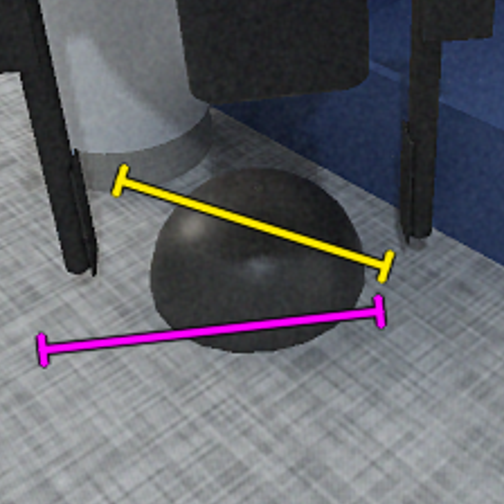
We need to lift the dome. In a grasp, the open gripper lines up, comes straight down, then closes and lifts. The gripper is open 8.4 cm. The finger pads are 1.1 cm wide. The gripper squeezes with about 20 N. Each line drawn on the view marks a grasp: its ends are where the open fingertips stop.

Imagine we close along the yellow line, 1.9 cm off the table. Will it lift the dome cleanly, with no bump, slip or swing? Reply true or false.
false
